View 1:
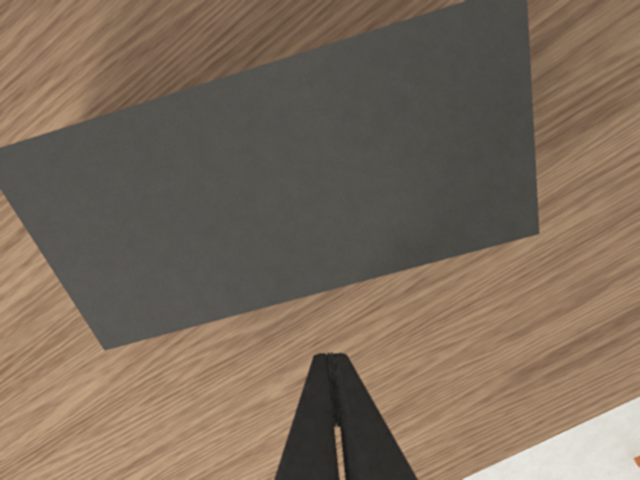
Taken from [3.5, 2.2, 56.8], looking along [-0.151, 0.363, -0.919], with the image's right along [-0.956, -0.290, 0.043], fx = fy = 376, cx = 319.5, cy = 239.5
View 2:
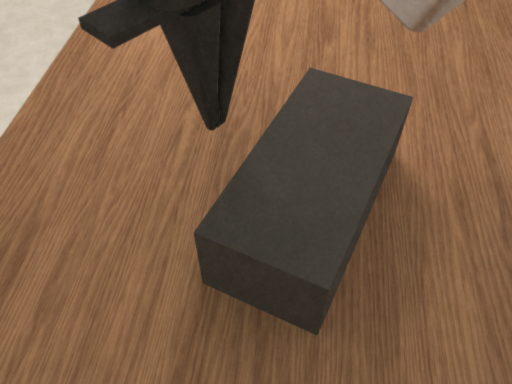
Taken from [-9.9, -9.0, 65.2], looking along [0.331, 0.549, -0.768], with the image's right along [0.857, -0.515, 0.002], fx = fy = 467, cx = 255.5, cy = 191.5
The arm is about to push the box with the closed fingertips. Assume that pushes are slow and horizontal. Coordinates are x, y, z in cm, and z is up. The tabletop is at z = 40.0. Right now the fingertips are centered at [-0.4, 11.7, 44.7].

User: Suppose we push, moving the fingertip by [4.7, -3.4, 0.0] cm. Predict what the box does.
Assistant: It slides, and turns clockwise by about 15° (seen from above).

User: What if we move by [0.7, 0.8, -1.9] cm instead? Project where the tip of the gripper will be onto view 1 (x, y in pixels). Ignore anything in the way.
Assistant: [306, 339]

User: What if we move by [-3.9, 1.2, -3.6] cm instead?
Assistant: [390, 344]

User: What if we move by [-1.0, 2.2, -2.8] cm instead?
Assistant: [331, 358]

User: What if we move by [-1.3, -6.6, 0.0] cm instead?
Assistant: [425, 215]

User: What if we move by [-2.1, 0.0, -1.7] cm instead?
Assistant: [372, 341]

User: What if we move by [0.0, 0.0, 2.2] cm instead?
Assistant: [334, 399]

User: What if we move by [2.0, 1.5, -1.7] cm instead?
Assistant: [275, 349]
